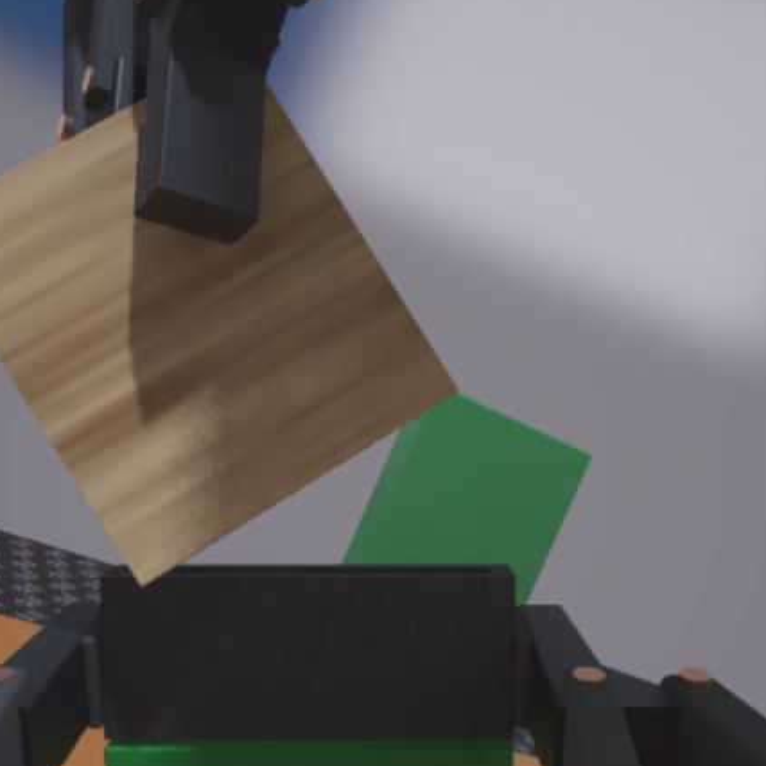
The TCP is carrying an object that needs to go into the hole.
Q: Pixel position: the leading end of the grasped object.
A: [304, 486]
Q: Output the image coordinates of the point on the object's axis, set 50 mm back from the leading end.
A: [138, 220]
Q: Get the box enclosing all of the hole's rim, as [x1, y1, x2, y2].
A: [128, 568, 490, 573]
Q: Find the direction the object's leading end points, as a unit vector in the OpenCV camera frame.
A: [0.53, 0.85, 0.00]
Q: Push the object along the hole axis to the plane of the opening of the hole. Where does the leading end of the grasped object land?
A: [305, 582]
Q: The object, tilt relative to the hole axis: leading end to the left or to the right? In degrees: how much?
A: Right, 31°
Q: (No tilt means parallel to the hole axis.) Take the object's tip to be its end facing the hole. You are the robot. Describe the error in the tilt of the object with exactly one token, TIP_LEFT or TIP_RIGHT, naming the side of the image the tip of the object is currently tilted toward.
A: TIP_RIGHT
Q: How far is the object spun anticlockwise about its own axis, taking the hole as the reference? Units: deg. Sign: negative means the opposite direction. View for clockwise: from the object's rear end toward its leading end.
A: 9
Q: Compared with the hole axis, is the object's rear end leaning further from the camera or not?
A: Yes
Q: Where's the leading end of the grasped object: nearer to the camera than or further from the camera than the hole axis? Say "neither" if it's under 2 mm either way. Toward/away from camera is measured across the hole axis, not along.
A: Nearer
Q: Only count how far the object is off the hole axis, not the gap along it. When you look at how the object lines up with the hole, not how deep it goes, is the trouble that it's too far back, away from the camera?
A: No
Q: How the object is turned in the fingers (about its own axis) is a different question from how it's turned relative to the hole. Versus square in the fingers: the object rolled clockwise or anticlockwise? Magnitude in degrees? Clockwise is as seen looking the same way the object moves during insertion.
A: Clockwise, 31°
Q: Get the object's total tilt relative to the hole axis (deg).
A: 32°
